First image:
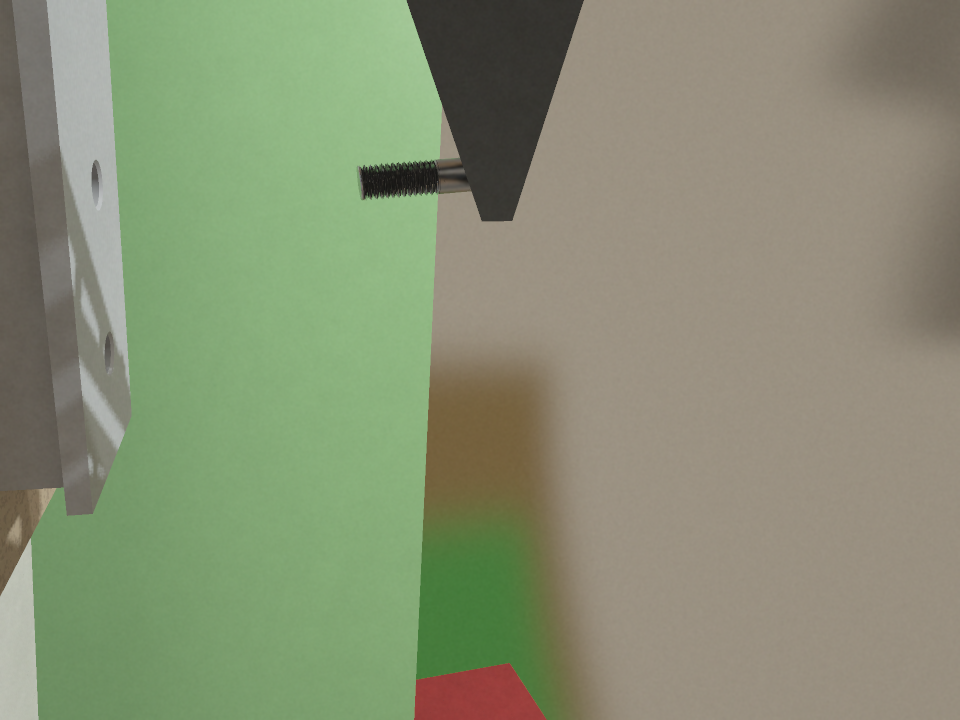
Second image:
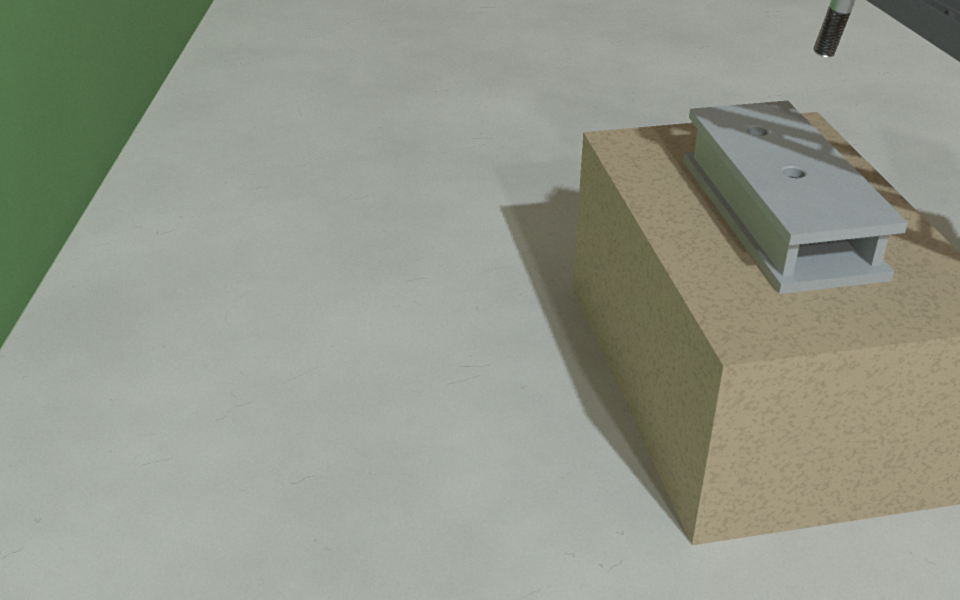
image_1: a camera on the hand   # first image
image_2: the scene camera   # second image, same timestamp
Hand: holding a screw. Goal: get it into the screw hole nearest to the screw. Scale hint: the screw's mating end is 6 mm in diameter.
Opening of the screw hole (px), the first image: (97, 185)
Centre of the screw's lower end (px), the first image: (359, 183)
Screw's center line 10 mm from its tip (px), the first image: (417, 178)
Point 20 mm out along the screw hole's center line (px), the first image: (242, 198)
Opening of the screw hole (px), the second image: (793, 172)
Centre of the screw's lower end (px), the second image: (823, 51)
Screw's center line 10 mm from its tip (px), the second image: (836, 18)
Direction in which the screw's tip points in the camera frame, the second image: [-0.10, 0.70, 0.71]
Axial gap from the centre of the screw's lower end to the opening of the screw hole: 38.4 mm
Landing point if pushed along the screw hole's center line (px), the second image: (798, 179)
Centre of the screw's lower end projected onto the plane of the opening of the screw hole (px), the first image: (96, 155)
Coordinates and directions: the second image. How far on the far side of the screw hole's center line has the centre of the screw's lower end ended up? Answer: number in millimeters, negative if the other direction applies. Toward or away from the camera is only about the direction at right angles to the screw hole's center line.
-4.0
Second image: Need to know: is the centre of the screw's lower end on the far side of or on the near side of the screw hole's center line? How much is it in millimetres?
4.0 mm to the near side
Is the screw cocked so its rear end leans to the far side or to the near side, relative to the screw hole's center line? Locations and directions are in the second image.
Near side
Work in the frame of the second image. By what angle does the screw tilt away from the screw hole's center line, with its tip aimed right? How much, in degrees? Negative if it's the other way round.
-8
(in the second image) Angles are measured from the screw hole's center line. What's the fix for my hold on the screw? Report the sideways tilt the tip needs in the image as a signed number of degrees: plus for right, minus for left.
8°
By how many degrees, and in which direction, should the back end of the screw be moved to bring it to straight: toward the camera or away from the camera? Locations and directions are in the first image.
5°, away from the camera
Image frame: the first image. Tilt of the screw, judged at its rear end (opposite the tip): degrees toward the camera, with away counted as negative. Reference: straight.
5°
